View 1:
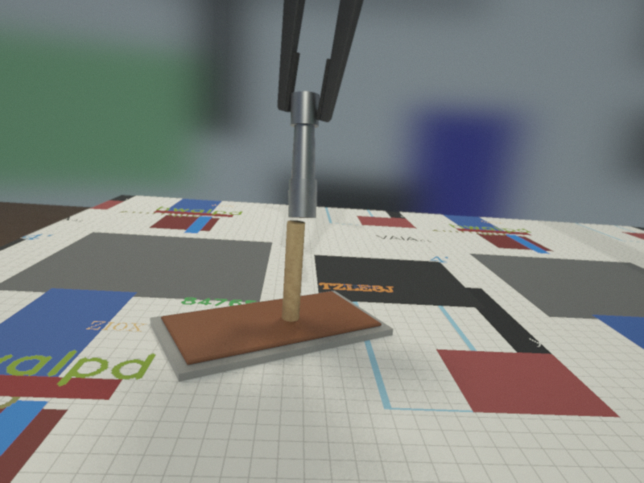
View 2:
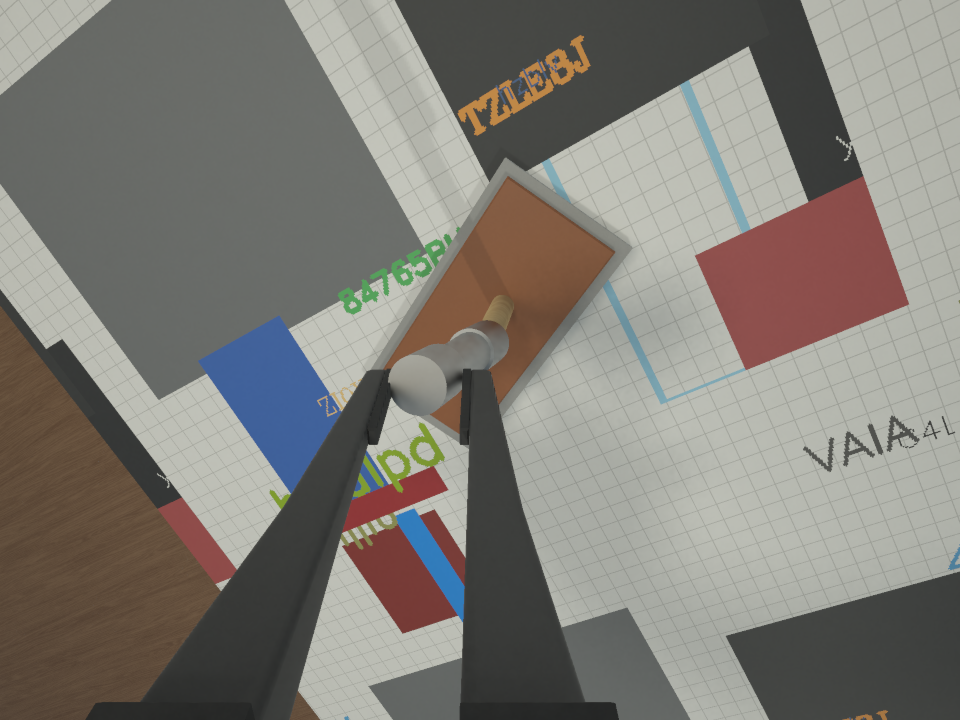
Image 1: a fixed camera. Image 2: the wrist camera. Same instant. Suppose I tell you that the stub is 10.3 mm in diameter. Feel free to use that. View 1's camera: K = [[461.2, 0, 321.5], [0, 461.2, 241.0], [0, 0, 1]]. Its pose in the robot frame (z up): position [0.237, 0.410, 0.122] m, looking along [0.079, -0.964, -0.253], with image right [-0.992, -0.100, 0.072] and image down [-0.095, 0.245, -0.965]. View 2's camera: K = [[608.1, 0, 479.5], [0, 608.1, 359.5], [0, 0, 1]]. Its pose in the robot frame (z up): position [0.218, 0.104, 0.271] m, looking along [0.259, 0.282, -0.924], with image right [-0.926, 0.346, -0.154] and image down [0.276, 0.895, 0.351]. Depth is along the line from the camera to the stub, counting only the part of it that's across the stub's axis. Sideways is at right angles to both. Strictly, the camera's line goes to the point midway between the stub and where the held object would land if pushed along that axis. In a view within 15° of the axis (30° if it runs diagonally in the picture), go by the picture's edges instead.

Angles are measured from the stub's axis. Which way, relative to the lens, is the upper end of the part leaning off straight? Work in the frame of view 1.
Away from the lens

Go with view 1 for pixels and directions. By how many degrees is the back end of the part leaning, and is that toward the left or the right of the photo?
2°, toward the left.

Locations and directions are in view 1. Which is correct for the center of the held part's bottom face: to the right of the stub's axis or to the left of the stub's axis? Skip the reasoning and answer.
right

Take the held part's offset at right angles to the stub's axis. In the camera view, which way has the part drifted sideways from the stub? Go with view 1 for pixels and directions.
To the right

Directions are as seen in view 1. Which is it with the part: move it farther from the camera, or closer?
Move it closer to the camera, 2 mm.

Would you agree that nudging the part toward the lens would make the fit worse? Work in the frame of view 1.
No
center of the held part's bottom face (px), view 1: (302, 217)
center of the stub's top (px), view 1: (296, 222)
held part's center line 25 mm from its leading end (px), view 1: (303, 172)
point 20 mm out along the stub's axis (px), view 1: (298, 186)
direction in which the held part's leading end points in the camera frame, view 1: [-0.03, 1.00, 0.06]
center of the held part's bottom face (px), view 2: (487, 342)
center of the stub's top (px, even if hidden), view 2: (483, 348)
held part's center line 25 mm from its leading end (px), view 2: (467, 354)
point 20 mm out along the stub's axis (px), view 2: (474, 369)
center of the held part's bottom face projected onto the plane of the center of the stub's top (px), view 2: (488, 340)
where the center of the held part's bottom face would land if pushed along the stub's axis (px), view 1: (301, 221)

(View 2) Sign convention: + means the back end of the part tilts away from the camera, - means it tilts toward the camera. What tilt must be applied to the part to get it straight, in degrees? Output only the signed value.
+6
